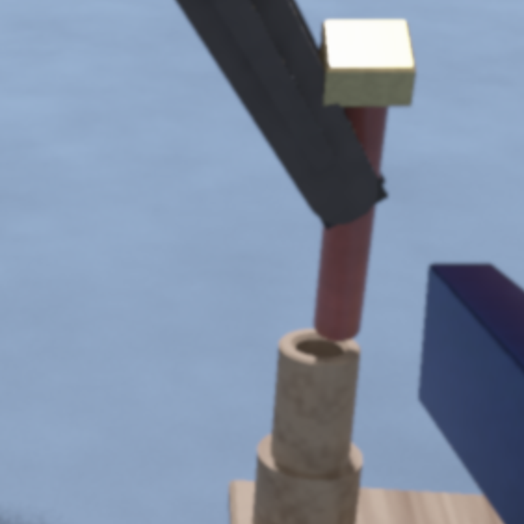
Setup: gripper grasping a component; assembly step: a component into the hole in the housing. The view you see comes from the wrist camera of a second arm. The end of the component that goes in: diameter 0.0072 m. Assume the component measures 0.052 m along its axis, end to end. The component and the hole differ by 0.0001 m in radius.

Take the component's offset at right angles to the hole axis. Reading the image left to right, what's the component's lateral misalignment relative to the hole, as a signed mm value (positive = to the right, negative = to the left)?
+2 mm
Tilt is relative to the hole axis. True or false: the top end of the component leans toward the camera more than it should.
True
